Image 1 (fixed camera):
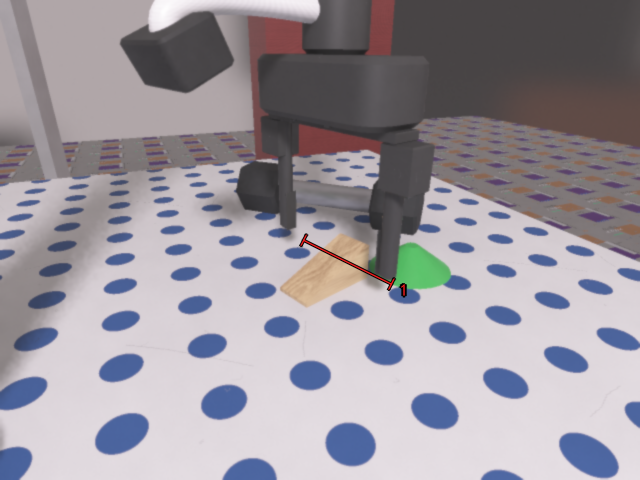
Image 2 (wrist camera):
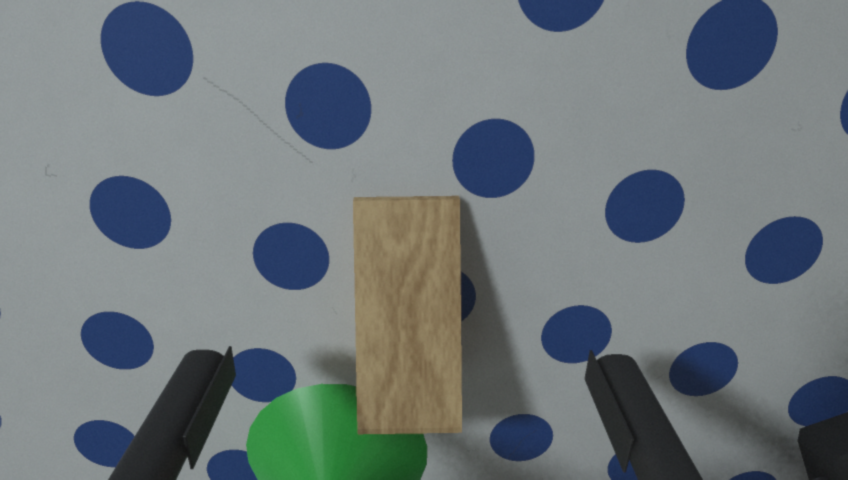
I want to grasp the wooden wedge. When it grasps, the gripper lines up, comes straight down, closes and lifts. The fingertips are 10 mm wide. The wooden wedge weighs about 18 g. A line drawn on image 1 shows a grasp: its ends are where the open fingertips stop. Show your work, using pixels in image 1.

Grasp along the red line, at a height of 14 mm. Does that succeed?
Open fingertips: (303, 240) and (391, 284)
Way in: clear.
The fingers overlap it by 13 mm from their tips.
Width at the pads: 29 mm
Once gripped, the pads press on it head-on.
Weight: about 18 g
Center of mass: (333, 269), 11 mm horizontally from the middle of where it's gripped
The pads can hold that.
Answer: Yes
